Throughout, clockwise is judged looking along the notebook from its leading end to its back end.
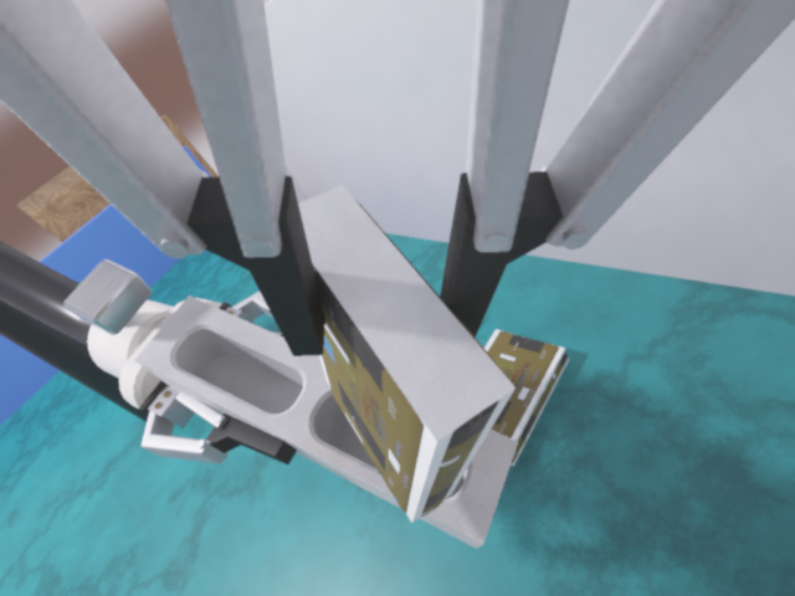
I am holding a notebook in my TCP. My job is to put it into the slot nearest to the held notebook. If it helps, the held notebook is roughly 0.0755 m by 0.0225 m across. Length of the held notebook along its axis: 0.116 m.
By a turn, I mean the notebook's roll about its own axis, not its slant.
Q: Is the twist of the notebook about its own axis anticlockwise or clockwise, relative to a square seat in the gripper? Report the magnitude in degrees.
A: clockwise, 31°
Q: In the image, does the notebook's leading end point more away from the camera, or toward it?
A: away
